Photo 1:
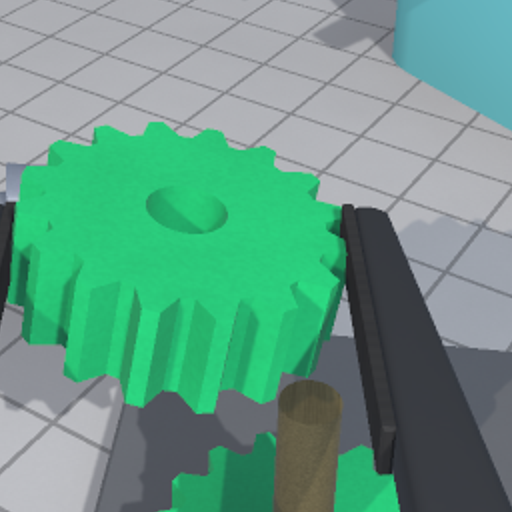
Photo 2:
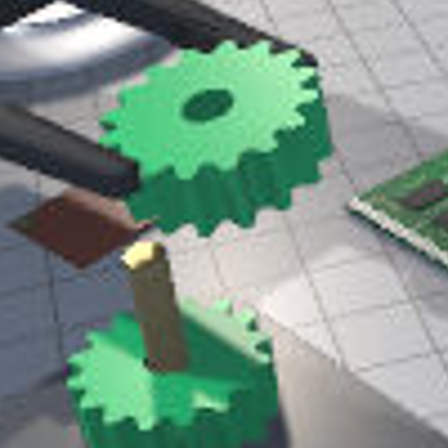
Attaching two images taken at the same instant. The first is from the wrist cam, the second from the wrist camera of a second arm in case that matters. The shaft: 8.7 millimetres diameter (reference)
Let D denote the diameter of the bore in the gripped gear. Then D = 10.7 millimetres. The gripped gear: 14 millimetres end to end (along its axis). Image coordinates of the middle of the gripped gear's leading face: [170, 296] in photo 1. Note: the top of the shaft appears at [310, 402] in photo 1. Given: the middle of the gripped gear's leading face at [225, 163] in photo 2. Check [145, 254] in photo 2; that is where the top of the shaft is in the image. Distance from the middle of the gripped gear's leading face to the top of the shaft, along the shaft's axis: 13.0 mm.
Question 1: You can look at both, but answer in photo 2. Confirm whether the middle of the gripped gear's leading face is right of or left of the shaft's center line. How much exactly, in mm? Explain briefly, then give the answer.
Leading end at [225, 163], shaft at [145, 254]
Gap along the axis ≈ 13.0 mm
Pushed straight on, it lands at [234, 218]
Its miss has a component of 93.8 px right
Scale that way ≈ 5.01 px/mm
Offset = 93.8 / 5.01 = 18.7 mm
So: Right, 18.7 mm
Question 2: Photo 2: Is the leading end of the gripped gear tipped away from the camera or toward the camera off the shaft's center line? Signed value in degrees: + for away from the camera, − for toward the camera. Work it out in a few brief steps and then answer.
If it were straight, the gripped gear would be seen about 60° from end-on
It's seen about 54° from end-on
Its top leans 60 - 54 = 6° toward the camera, so its leading end points away from the camera
So: 6
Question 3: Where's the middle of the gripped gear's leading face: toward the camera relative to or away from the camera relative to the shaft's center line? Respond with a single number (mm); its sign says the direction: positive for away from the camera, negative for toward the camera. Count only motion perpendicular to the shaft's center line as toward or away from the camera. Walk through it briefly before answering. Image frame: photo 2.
Photo 2: leading end at [225, 163], shaft at [145, 254]
Photo 1: leading end at [170, 296], shaft at [310, 402]
Let g be the gap along the axis, d the offset away from photo 2's camera, and s the offset to the right in photo 2
s ≈ 18.7 mm
In photo 2 it looks 14.1 mm out along the axis: 0.84 g + 0.55 d - 0.02 s = 14.1
In photo 1 it looks 11.9 mm out along the axis: 0.74 g - 0.59 d + 0.33 s = 11.9
Solving: g = 13.0 mm, d = 6.5 mm
So: 6.5
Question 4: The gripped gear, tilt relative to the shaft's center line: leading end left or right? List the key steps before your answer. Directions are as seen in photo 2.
Leading end at [225, 163]
10 mm back along its center line: [212, 122]
If it were straight, that would be at [218, 118]
The difference has a component of 6.2 px left
At about 5.19 px/mm, that's 6.2 / 5.19 = 1.2 mm
Its top leans asin(1.2 / 10) = 7° that way, so its leading end points right
So: Right
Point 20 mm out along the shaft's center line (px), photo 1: [318, 282]
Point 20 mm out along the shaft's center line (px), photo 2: [127, 167]
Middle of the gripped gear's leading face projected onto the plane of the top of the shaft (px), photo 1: [170, 371]
